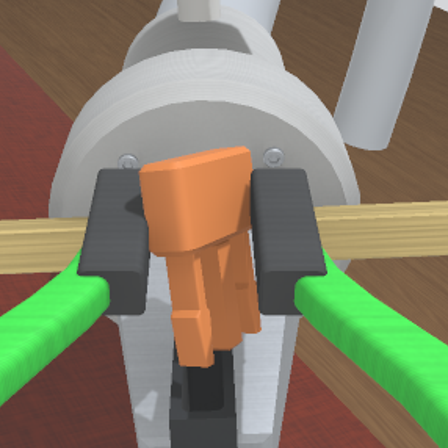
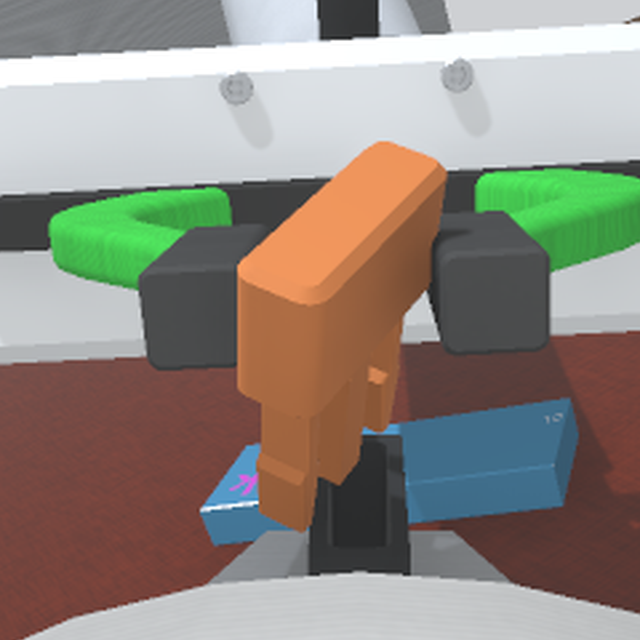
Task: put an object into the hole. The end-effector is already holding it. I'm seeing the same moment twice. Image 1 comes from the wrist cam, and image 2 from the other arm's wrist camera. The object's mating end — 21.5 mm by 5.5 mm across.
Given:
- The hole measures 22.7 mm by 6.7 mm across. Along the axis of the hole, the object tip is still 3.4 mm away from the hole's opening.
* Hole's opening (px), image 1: [202, 367]
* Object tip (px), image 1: [222, 346]
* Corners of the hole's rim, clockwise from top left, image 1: [184, 330], [221, 328], [224, 410], [180, 411]
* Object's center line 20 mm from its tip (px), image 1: [206, 228]
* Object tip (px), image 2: [326, 466]
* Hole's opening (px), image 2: [359, 490]
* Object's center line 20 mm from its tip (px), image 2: [339, 320]
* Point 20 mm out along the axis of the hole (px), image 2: [358, 319]
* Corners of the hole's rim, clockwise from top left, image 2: [330, 442], [387, 441], [392, 547], [326, 547]
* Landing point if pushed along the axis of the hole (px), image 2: [327, 493]
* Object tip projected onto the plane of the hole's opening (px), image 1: [223, 364]
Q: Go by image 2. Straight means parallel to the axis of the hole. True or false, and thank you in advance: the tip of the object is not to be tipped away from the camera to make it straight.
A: True
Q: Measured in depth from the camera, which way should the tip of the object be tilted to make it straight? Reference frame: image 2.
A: Toward the camera
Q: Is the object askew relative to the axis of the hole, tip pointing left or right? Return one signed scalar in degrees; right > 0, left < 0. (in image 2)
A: -4.6
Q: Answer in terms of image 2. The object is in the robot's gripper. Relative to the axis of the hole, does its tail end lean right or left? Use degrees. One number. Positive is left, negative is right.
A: -4.6
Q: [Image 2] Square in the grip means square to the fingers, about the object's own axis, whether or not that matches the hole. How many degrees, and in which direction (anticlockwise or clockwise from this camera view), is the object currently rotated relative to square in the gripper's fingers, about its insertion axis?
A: 30.0°, clockwise
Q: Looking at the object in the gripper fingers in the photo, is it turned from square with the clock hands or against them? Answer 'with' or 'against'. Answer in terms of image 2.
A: with
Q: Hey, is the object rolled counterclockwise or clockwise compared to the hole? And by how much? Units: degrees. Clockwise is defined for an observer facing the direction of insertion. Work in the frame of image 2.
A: 28.2° clockwise
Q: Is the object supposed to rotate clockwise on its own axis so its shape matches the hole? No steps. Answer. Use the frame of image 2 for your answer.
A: No
